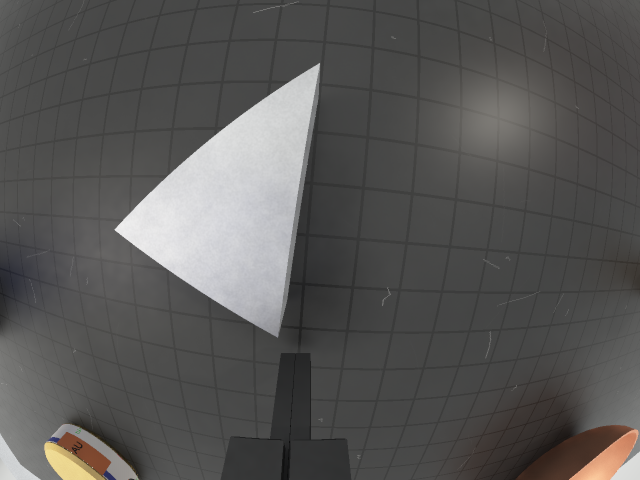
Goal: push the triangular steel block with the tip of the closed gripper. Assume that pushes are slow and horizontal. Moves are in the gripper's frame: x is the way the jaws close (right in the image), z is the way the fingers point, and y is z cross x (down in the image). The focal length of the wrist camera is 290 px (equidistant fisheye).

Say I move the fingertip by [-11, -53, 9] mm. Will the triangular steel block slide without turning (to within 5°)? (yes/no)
no
